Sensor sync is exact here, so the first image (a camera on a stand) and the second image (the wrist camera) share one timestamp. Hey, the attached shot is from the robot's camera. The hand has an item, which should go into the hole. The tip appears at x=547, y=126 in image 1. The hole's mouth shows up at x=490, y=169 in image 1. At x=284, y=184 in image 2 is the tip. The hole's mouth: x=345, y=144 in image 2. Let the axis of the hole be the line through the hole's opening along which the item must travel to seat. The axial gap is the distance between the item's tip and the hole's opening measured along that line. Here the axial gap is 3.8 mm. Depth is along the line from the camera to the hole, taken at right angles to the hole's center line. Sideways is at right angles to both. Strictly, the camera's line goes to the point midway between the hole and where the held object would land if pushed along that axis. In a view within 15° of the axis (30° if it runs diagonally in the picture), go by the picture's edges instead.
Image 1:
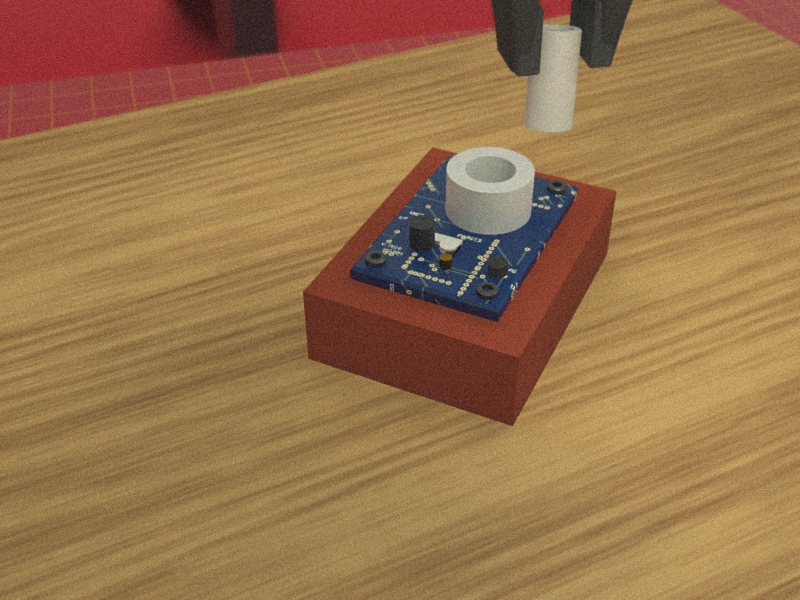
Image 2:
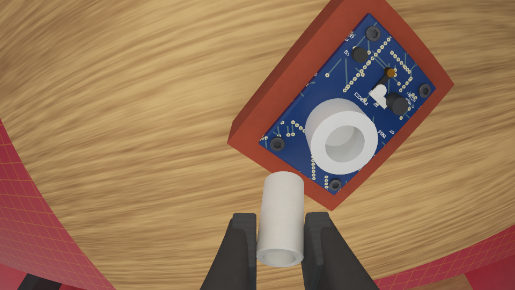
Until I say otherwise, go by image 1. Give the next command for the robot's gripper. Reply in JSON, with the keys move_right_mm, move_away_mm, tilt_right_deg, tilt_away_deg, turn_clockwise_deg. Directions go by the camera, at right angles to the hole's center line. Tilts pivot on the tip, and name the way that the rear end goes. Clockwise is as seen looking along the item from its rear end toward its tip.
{"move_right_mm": -16.1, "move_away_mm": -21.2, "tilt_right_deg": 0, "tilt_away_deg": -16, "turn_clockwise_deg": 0}
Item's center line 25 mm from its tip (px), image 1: x=555, y=43
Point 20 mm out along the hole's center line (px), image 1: x=494, y=108
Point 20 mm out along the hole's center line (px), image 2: x=362, y=174
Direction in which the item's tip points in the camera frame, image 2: [0.11, -0.67, 0.74]
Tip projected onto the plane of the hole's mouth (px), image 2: x=283, y=179
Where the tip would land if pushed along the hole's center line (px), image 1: x=546, y=137
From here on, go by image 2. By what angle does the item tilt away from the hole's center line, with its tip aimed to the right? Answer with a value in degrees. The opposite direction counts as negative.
10
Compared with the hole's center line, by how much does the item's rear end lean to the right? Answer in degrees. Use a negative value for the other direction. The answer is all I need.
-10
